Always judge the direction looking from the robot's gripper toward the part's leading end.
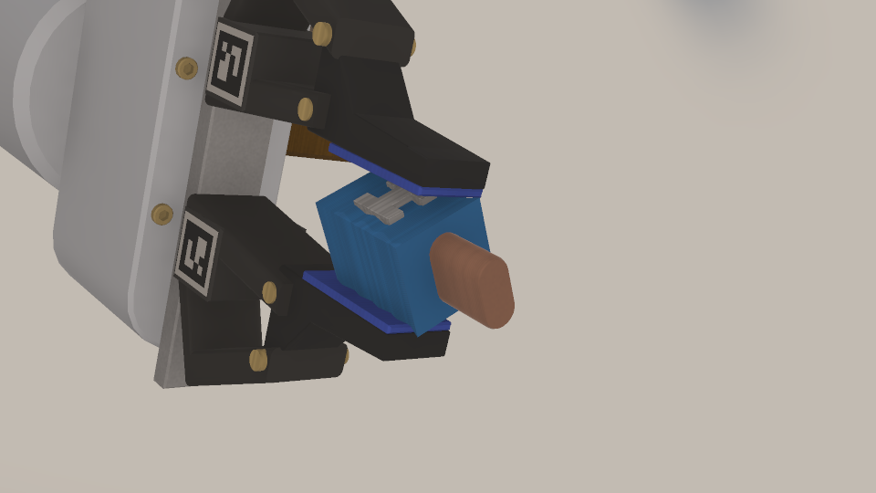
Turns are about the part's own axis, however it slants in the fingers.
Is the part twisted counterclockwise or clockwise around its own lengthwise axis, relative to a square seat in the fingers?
clockwise

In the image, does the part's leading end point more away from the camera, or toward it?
toward
